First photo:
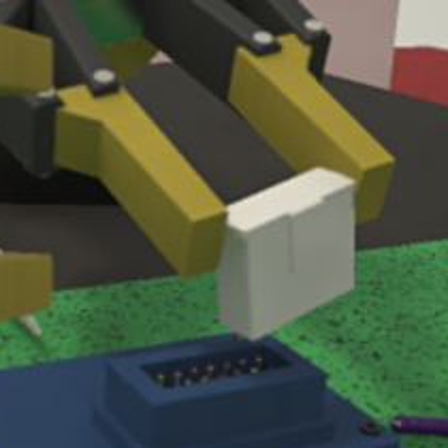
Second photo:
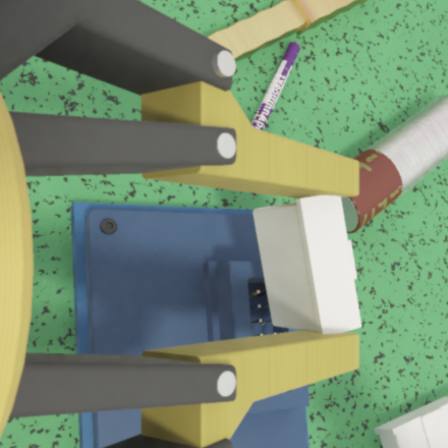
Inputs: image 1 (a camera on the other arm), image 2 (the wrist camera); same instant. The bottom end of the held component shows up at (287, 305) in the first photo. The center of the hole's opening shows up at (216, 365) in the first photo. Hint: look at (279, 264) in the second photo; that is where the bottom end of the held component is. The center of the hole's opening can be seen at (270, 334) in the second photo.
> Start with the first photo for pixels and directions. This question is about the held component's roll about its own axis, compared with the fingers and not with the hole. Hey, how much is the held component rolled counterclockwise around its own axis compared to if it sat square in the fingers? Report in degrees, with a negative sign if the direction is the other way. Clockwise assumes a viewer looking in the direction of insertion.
11
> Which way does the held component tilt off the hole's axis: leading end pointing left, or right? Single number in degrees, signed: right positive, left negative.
7
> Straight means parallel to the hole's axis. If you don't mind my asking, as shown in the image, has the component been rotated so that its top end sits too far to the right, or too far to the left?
Its top end sits 7° too far to the left.
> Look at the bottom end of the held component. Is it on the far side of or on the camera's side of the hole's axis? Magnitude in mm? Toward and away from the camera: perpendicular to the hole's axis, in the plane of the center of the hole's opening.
11.4 mm to the far side
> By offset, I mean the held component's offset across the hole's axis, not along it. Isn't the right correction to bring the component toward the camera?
Yes
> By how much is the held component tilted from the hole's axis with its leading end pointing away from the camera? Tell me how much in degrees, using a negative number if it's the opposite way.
8
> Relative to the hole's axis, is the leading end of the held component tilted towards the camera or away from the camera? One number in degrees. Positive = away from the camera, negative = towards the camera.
8
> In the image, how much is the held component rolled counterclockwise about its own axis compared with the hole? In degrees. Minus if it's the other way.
11
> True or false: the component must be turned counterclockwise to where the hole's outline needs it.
False
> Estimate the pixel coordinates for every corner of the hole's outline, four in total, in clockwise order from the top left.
(136, 365), (264, 344), (295, 365), (162, 389)
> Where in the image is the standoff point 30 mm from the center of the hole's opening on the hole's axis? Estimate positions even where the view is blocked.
(227, 235)
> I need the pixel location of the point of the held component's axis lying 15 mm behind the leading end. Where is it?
(285, 245)
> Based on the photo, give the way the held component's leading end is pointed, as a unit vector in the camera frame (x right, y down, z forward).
[0.12, 0.92, 0.37]
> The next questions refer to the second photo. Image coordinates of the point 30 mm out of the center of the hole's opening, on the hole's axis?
(321, 322)
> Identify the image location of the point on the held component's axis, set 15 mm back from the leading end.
(307, 264)
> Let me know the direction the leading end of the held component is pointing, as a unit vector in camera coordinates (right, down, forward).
[-0.57, 0.00, 0.82]
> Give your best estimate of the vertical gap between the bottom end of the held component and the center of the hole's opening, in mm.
11.3
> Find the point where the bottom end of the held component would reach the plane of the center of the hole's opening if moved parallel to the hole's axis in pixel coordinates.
(262, 271)
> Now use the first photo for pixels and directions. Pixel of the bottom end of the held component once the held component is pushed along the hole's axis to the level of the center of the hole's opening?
(283, 351)
